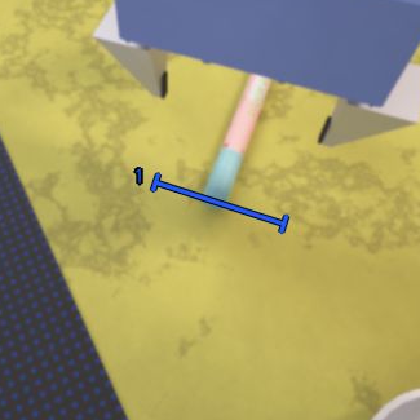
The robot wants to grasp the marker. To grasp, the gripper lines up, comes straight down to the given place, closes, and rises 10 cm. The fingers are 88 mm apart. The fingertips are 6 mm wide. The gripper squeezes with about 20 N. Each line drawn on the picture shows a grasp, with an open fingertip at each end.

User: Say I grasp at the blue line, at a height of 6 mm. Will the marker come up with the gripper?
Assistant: Yes.
